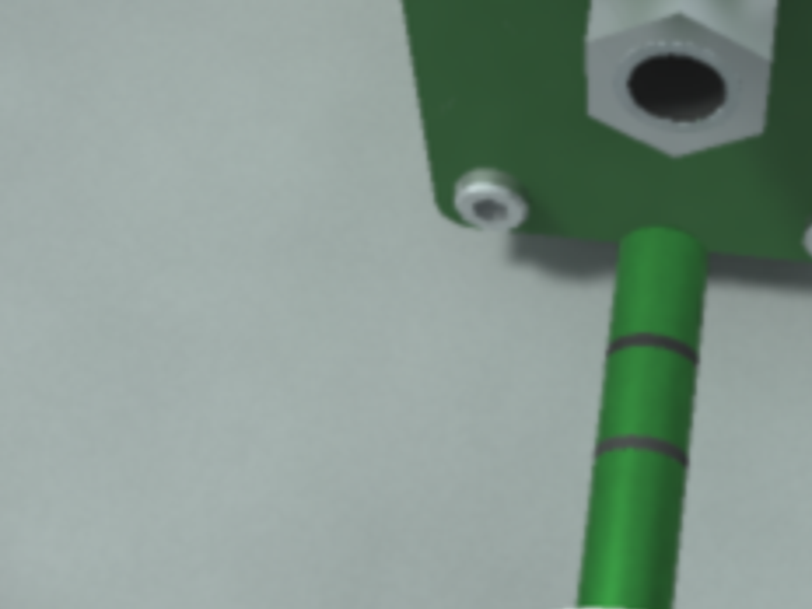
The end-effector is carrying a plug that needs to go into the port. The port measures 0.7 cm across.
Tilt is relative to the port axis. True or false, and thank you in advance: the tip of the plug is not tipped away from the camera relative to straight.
True
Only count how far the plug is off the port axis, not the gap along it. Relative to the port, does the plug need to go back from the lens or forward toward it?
Forward toward the lens, 3.5 mm.
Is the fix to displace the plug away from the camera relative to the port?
No
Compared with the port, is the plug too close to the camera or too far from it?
Too far
